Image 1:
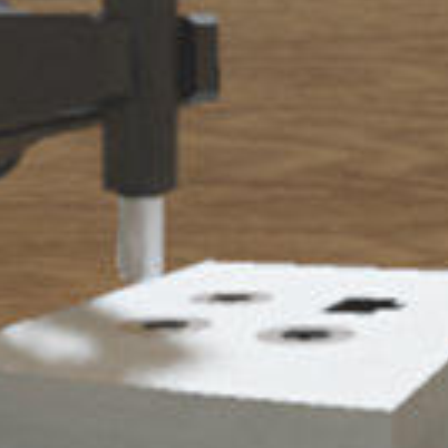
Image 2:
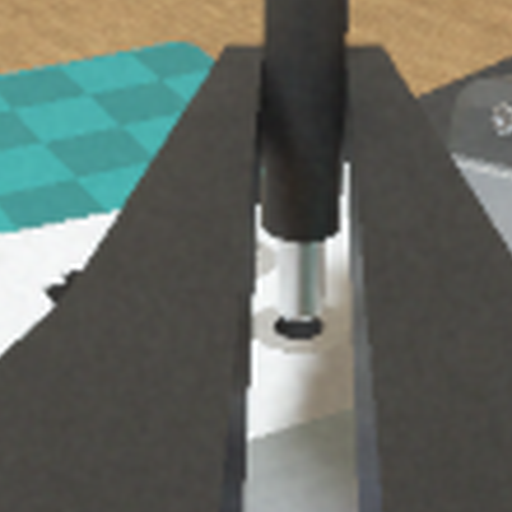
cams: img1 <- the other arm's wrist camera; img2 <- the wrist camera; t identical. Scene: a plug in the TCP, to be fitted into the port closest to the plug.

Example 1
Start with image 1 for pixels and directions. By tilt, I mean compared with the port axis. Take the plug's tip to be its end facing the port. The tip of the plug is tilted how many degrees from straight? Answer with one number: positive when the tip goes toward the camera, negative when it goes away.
-4.5°
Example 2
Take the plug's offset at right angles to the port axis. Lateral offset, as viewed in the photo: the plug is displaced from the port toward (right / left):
Left
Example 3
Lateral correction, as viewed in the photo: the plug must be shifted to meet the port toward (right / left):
Right
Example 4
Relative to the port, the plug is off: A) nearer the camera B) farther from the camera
B
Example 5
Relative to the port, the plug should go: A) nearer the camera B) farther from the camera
A
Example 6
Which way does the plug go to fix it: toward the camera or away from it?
Toward the camera, 3.9 mm.
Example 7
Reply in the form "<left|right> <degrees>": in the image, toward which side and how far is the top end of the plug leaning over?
right 2.0
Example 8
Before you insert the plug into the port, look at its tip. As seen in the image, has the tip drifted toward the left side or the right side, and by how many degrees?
The left side, 2.0 degrees
